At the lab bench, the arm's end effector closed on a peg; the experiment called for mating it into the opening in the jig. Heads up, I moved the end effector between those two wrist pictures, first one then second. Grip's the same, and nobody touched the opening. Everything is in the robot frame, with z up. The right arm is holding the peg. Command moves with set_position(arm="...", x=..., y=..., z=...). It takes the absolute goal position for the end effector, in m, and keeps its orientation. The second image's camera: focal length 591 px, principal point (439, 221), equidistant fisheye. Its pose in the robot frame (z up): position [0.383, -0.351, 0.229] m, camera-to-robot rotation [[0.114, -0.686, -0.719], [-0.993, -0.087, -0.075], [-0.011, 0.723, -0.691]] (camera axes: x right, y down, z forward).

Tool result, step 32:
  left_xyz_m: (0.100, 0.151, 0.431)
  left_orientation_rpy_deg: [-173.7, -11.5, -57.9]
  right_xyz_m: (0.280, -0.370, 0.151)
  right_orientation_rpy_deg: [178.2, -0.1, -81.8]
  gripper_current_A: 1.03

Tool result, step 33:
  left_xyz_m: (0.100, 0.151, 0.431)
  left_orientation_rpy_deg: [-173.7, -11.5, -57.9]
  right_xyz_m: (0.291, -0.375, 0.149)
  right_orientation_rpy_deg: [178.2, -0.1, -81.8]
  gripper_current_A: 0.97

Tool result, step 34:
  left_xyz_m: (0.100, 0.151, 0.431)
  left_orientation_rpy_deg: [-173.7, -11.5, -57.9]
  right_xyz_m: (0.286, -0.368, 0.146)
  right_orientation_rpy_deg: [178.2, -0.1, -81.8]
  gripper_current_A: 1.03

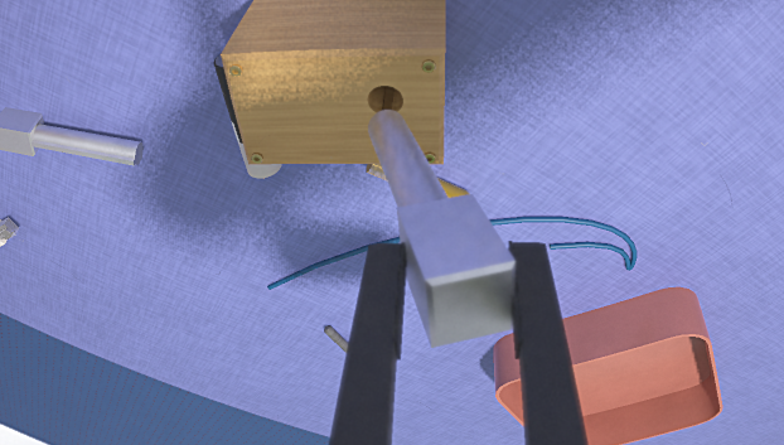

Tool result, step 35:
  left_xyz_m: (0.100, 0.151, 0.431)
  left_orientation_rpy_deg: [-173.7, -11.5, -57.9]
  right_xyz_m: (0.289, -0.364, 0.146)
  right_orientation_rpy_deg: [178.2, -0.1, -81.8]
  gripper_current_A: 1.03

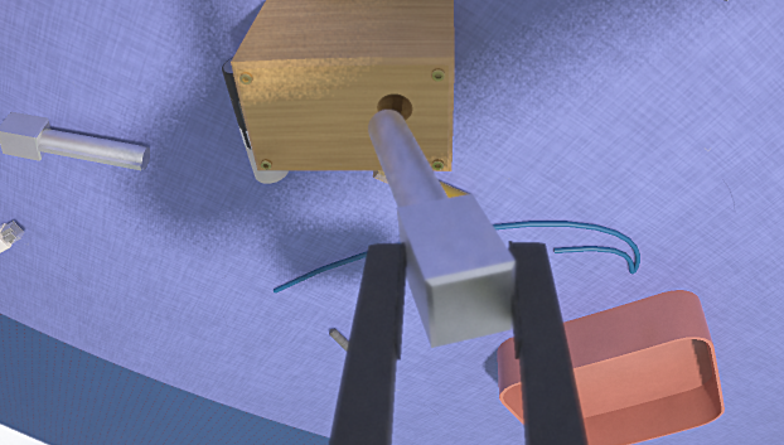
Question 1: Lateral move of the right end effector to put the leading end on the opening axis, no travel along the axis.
set_position(arm="right", x=0.282, y=-0.366, z=0.146)
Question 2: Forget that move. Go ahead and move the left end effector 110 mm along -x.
set_position(arm="left", x=-0.010, y=0.151, z=0.431)
